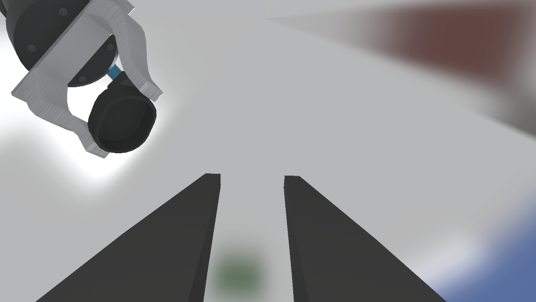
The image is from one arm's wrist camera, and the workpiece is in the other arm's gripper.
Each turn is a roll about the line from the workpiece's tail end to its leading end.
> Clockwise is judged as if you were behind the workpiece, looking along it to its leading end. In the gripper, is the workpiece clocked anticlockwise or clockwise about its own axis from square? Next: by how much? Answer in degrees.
clockwise, 20°
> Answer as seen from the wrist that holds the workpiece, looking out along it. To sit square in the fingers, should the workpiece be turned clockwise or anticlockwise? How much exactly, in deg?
anticlockwise, 20°
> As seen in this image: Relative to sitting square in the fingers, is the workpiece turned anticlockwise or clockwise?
anticlockwise
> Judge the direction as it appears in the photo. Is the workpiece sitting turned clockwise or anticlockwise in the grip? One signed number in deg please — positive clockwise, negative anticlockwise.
-20
